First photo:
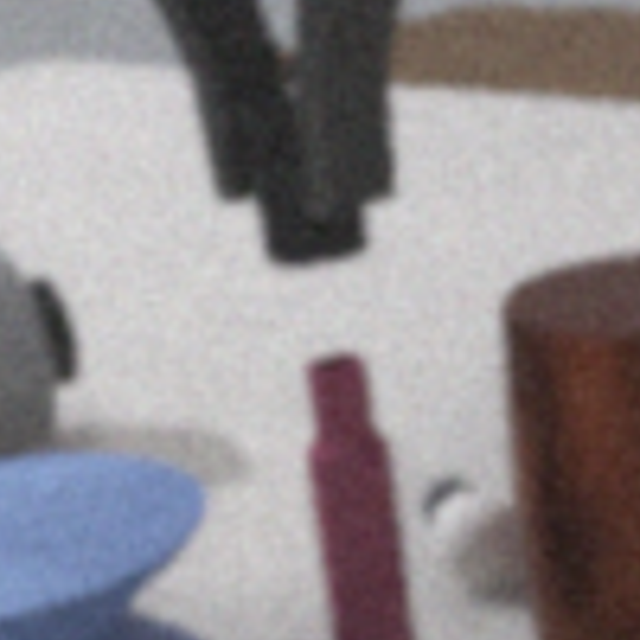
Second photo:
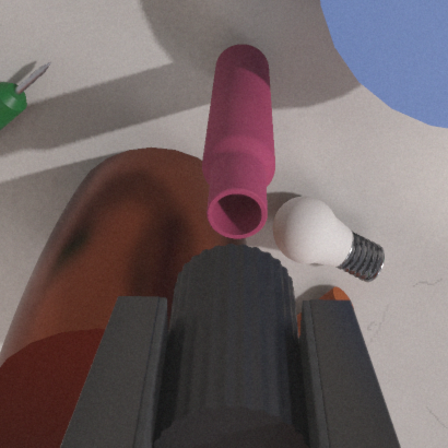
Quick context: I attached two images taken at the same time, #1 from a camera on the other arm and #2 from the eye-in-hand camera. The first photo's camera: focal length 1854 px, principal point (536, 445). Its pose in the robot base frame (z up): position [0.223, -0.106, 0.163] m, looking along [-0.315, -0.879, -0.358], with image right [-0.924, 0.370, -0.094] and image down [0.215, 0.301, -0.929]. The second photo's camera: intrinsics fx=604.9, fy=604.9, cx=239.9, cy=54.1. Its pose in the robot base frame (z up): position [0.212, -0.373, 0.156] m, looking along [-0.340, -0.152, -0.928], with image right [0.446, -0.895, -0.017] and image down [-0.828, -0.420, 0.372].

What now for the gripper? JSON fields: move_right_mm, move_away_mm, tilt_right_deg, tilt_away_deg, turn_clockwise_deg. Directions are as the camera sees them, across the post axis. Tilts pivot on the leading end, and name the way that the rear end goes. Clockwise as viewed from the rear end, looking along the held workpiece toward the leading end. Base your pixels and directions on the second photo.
{"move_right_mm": 0.0, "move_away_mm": 0.5, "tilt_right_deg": -1, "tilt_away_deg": 0, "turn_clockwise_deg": 0}
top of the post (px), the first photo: (335, 362)
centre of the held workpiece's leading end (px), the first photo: (317, 253)
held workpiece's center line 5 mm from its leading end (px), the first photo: (313, 224)
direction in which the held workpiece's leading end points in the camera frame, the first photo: [0.10, 0.93, 0.35]
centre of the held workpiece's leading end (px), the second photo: (234, 292)
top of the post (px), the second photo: (237, 214)
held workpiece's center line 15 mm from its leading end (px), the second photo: (232, 379)
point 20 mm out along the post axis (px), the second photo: (234, 297)
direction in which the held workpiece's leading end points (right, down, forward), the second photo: [0.01, -0.37, 0.93]
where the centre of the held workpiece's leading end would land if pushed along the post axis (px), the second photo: (237, 212)
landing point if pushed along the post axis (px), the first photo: (333, 363)
